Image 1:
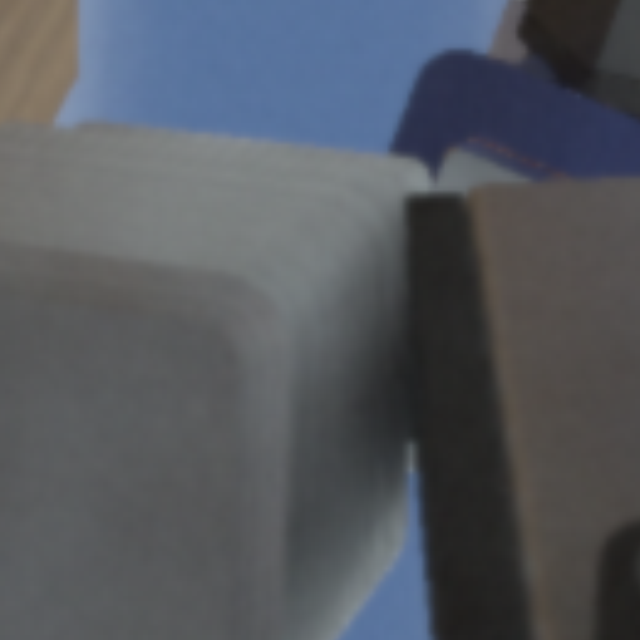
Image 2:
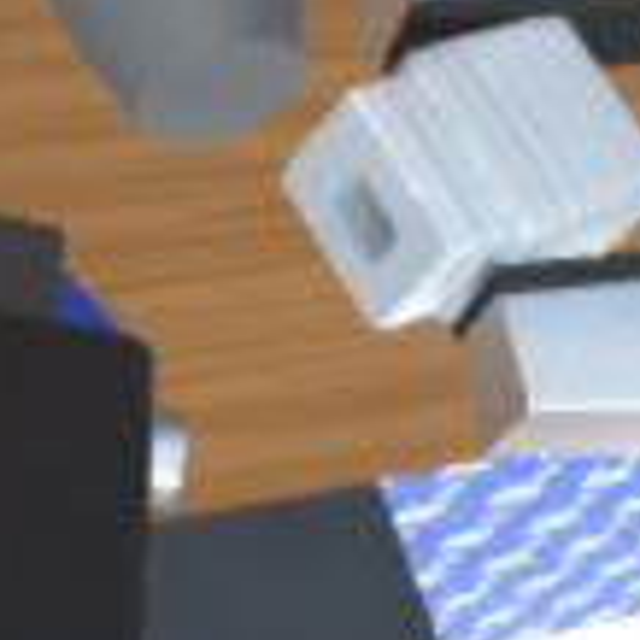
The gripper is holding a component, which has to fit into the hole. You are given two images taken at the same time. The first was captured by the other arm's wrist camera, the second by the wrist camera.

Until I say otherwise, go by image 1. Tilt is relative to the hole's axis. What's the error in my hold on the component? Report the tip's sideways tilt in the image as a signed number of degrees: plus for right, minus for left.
3°

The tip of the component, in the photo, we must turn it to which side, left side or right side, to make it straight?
left

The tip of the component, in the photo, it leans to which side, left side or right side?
right

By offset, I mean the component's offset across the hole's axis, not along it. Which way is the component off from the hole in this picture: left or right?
right

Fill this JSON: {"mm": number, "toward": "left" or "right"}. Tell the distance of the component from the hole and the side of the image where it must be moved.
{"mm": 3.8, "toward": "left"}

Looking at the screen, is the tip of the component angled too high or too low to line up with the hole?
Too high

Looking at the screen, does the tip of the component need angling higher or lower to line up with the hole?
Lower

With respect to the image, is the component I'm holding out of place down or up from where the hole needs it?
down

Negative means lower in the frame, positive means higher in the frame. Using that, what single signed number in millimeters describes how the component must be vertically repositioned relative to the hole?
+2.9 mm
